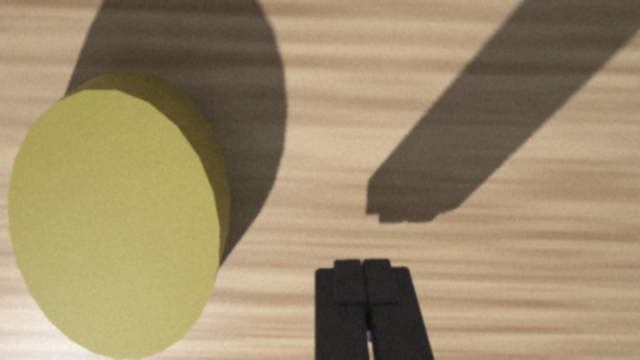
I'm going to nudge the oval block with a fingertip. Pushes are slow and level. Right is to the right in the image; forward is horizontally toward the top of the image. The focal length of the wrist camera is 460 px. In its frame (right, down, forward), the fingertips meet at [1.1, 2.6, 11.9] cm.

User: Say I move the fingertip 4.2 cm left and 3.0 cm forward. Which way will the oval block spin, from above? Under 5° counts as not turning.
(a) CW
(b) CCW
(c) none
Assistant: b
